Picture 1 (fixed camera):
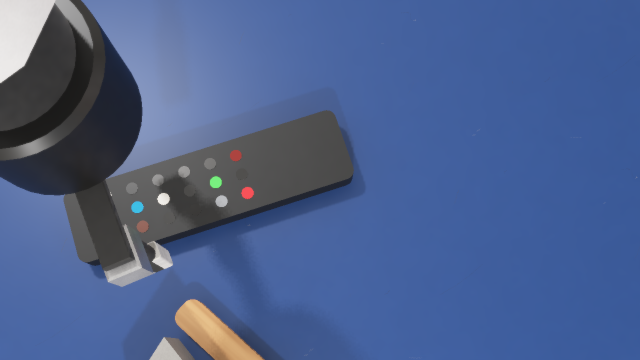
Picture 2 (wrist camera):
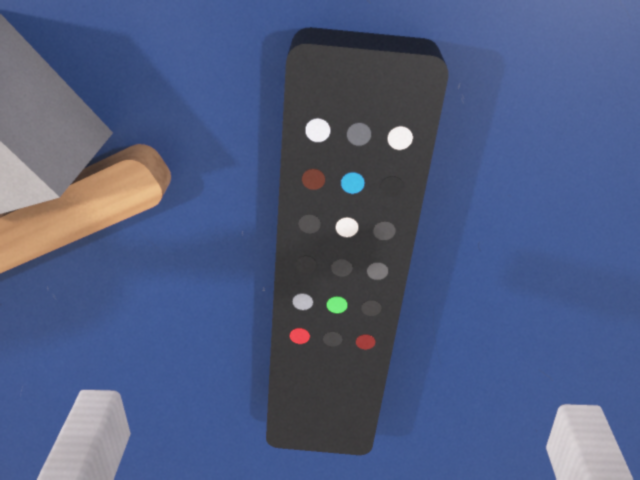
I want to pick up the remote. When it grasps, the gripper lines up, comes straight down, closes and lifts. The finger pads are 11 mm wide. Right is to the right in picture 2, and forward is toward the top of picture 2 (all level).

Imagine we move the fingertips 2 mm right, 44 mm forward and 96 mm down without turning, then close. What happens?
It's held firmly, and lifts cleanly.

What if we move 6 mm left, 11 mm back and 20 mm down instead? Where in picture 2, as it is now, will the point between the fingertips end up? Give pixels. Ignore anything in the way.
[312, 384]

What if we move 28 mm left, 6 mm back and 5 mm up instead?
[195, 453]

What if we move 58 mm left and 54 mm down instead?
[131, 259]

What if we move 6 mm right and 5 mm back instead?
[365, 435]

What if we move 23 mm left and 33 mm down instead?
[245, 310]

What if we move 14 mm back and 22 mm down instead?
[337, 387]
